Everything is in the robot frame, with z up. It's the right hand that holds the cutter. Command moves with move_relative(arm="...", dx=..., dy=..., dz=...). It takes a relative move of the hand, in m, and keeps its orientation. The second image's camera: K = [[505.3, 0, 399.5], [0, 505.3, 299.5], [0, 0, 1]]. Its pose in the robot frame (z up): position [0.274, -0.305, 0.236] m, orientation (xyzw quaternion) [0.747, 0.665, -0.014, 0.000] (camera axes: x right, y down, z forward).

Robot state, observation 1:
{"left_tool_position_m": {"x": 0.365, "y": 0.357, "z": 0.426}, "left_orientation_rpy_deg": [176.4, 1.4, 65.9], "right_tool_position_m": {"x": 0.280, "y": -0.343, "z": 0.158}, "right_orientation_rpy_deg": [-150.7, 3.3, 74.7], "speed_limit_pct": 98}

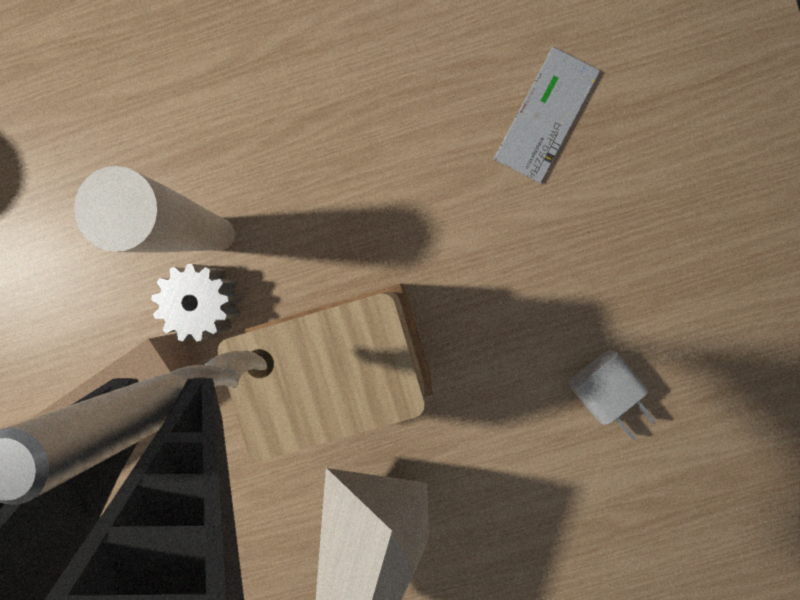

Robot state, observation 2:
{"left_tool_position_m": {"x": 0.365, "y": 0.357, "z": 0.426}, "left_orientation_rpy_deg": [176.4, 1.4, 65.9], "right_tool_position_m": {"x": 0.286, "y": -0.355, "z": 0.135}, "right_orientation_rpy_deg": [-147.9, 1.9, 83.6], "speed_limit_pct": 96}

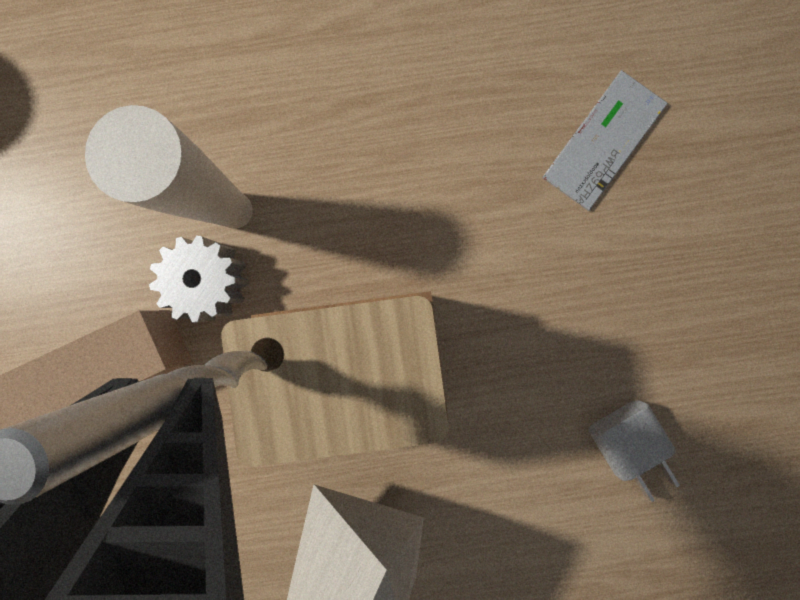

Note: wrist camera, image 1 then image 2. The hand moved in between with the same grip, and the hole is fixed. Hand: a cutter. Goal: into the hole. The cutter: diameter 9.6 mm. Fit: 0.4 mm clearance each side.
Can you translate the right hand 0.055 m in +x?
move_relative(arm="right", dx=0.055, dy=0.000, dz=0.000)

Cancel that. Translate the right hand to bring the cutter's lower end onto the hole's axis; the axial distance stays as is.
move_relative(arm="right", dx=-0.001, dy=0.004, dz=0.000)

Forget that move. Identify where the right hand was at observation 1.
{"x": 0.280, "y": -0.343, "z": 0.158}

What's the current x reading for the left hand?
0.365 m

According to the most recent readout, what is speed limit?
96%
